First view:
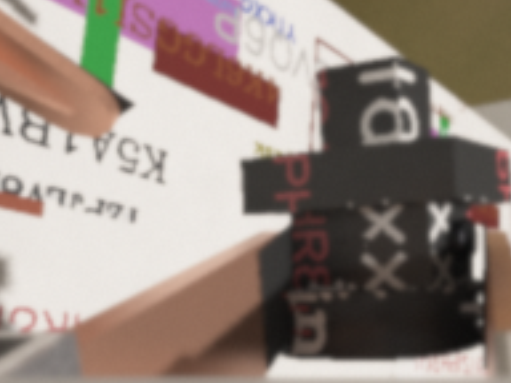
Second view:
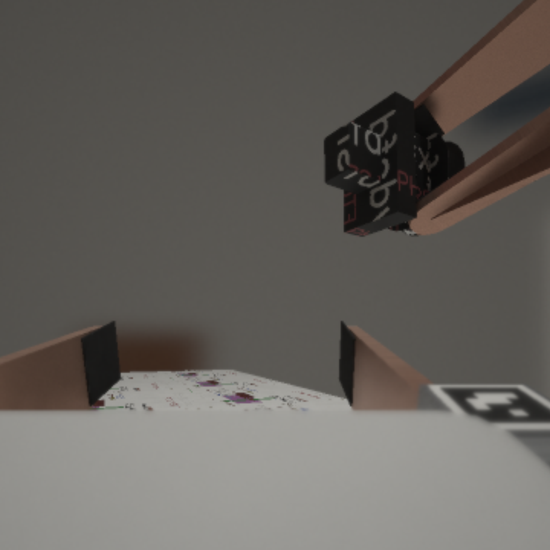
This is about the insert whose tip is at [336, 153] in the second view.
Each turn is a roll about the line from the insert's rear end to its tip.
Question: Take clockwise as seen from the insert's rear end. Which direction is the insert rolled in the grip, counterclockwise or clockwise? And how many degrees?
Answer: Counterclockwise, 23 degrees
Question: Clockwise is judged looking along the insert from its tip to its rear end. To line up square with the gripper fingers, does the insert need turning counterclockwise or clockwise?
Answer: Counterclockwise
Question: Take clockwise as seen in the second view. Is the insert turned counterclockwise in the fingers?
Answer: No
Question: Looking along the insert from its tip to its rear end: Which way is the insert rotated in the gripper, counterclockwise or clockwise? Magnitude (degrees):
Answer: Clockwise, 23 degrees
